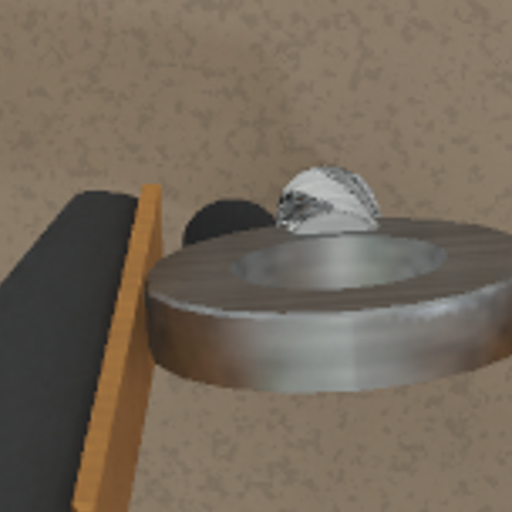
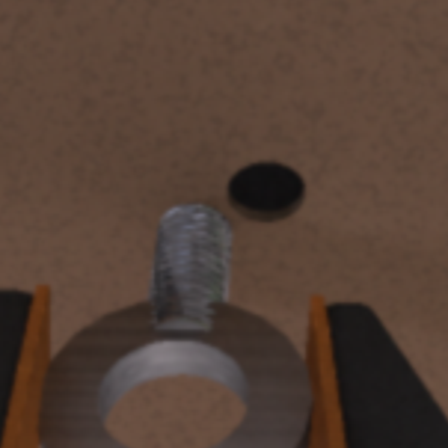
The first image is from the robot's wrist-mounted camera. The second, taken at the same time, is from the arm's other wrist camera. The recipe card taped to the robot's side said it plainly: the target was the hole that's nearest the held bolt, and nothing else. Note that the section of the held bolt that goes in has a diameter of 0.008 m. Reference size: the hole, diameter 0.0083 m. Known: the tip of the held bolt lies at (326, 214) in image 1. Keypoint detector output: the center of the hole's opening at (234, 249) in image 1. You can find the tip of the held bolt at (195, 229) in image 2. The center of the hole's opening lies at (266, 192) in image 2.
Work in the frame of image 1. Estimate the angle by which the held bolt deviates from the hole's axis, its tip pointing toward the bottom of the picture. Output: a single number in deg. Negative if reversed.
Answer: 1

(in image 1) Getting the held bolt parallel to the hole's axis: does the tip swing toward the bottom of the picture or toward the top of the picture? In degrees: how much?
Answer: up, 1 degree

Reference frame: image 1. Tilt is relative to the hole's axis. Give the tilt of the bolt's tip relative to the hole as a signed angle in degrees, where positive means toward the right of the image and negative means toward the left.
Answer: -3°

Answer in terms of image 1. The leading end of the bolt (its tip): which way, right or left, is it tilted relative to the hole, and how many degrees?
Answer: Left, 3°

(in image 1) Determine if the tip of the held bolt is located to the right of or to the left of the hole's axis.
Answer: right

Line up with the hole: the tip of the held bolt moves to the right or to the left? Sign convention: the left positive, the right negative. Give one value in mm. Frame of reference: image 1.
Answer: 7.3

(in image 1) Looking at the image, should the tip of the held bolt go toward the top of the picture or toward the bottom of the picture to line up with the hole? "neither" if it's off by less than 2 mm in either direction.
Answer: down

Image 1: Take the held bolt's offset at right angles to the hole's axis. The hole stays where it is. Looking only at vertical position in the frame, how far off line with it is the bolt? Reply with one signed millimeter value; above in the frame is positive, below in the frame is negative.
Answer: +3.4 mm
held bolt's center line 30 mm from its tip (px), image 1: (345, 317)
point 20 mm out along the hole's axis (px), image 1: (215, 322)
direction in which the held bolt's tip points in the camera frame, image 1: [-0.07, -0.27, 0.96]
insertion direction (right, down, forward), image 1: [-0.02, -0.29, 0.96]
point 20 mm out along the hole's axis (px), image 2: (269, 330)
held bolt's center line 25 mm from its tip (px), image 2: (175, 413)
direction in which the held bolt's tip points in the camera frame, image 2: [0.06, -0.76, 0.65]
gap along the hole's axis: 2.1 mm
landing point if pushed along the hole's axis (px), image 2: (195, 216)
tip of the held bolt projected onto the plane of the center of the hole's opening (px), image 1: (327, 207)

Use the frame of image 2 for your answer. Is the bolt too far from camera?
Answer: Yes

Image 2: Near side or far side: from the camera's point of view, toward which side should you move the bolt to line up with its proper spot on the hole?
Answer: Near side
